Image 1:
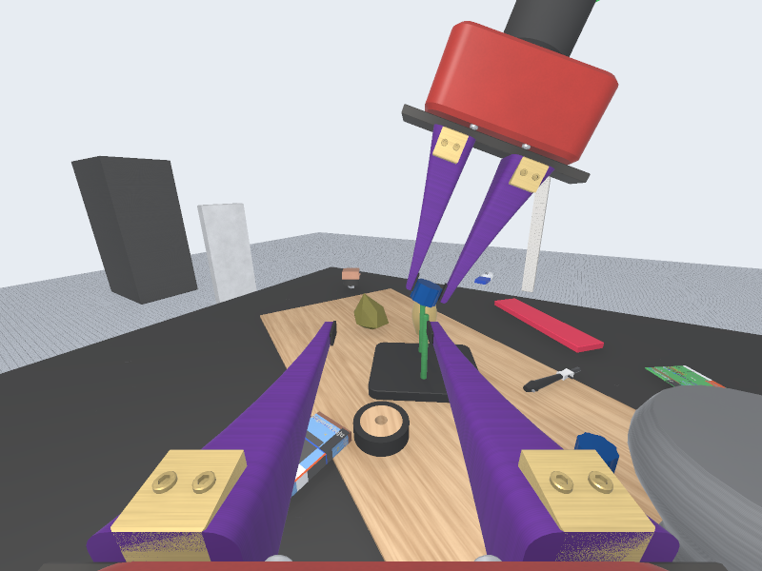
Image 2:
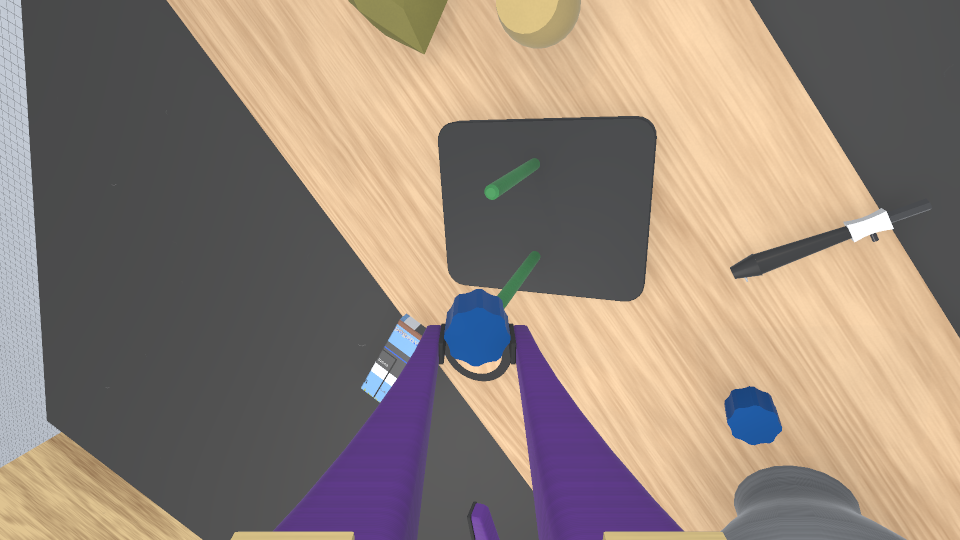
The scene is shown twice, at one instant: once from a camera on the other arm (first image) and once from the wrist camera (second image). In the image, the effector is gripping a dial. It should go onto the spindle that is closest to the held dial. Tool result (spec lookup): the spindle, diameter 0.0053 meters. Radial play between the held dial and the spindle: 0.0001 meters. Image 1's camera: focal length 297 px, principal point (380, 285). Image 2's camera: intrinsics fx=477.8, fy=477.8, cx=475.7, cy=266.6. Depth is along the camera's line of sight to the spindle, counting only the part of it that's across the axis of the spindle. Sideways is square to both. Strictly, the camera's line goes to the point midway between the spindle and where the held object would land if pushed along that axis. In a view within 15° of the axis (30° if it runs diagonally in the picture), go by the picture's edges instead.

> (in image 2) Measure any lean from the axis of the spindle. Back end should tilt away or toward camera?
away
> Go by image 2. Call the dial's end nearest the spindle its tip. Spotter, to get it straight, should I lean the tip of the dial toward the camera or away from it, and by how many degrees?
Toward the camera, 13°
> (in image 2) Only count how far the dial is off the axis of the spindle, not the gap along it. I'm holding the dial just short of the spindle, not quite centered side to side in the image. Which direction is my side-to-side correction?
Rightward.
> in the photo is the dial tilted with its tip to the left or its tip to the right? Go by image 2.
left
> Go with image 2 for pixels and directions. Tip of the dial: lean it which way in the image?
Right
